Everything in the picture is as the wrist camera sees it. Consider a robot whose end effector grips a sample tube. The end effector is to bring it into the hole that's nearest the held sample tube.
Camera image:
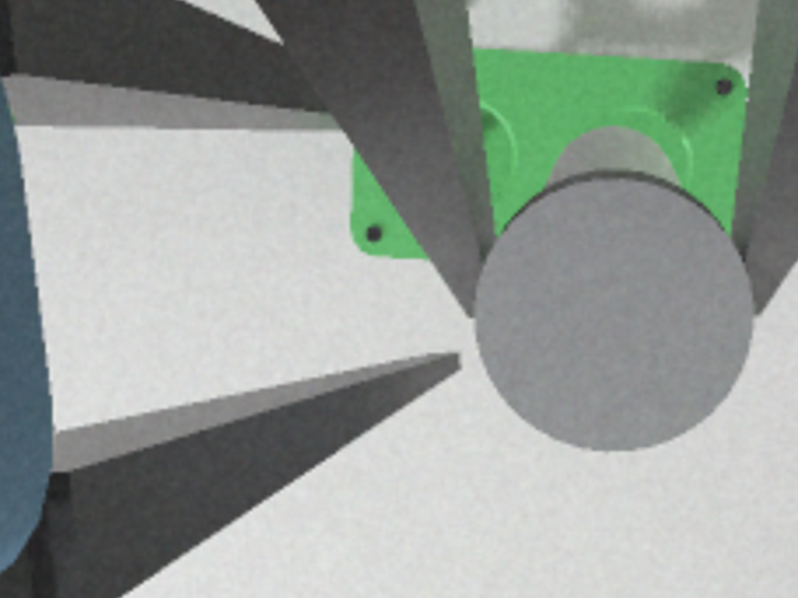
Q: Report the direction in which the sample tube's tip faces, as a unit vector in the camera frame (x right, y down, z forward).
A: [0.06, -0.21, 0.98]

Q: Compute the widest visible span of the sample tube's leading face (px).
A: 113

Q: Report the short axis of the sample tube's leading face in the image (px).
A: 112

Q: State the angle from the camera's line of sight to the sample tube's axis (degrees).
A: 7

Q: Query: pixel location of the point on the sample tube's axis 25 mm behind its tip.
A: x=612, y=205

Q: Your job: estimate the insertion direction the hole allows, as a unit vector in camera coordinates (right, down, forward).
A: [-0.04, -0.19, 0.98]

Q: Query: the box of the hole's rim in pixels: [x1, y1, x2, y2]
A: [578, 111, 688, 222]

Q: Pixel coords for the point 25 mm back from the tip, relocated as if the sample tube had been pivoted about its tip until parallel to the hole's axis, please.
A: x=626, y=201

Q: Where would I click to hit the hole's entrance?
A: x=634, y=167

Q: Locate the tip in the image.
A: x=612, y=189

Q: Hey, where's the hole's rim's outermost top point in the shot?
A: x=634, y=111

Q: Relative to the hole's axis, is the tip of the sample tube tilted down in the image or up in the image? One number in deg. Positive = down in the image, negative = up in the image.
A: -1

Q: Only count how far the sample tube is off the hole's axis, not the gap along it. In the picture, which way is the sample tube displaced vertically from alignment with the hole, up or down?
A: Down

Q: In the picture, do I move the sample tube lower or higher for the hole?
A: Move it higher in the picture.

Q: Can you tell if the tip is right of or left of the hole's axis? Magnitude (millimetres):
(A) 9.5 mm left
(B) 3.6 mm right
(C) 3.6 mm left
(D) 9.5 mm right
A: A

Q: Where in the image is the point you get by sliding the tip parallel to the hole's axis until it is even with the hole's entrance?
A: x=593, y=173
